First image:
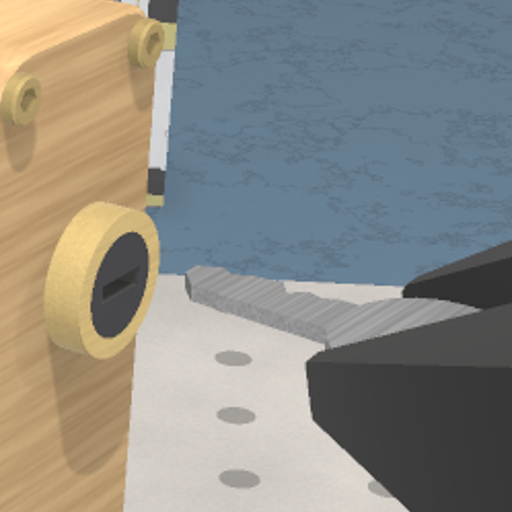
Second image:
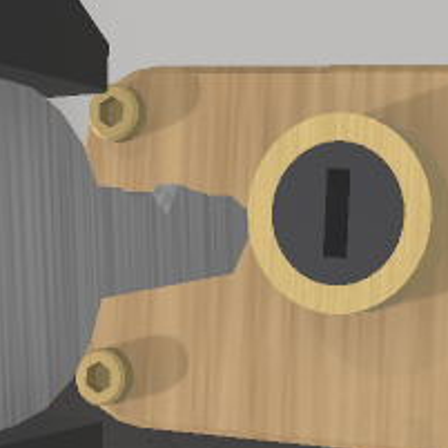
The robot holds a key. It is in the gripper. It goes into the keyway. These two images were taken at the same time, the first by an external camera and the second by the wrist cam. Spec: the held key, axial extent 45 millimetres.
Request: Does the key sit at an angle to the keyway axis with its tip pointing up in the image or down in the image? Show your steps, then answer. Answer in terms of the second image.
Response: Tip at [237, 224]
30 mm back along its center line: [16, 249]
If it were straight, that would be at [16, 211]
The difference has a component of 38.6 px down in the image
At about 14.65 px/mm, that's 38.6 / 14.65 = 2.6 mm
Its tail end leans asin(2.6 / 30) = 5° that way, so its tip points up in the image
So: up

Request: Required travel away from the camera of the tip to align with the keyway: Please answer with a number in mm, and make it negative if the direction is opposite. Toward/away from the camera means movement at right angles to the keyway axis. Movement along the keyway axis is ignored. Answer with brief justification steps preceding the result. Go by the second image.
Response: The second image: tip at [237, 224], keyway at [336, 213]
The first image: tip at [190, 276], keyway at [120, 285]
Let g be the gap along the axis, d the offset away from the second image's camera, and s the offset downward in the second image
s ≈ 1.8 mm
In the second image it looks 8.9 mm out along the axis: 0.42 g + 0.91 d - 0.02 s = 8.9
In the first image it looks 8.3 mm out along the axis: 0.89 g - 0.19 d - 0.42 s = 8.3
Solving: g = 11.2 mm, d = 4.7 mm
So: -4.7
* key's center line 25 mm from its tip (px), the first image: [361, 330]
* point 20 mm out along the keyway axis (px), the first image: [254, 323]
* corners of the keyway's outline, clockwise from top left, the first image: [102, 286], [138, 266], [137, 284], [101, 304]
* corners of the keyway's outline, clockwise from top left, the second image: [327, 168], [350, 168], [346, 258], [323, 257]
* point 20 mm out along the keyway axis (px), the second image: [235, 203]
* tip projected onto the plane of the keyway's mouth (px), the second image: [293, 227]
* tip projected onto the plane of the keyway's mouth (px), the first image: [115, 255]

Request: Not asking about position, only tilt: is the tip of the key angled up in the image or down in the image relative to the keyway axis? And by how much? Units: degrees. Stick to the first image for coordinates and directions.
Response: up, 2°

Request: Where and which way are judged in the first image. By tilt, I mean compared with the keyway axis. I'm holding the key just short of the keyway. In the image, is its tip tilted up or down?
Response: Up

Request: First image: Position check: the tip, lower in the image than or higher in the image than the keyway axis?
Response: higher

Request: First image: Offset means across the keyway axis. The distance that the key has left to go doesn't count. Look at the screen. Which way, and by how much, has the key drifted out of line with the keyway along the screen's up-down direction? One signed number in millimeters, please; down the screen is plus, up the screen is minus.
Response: -3.6 mm
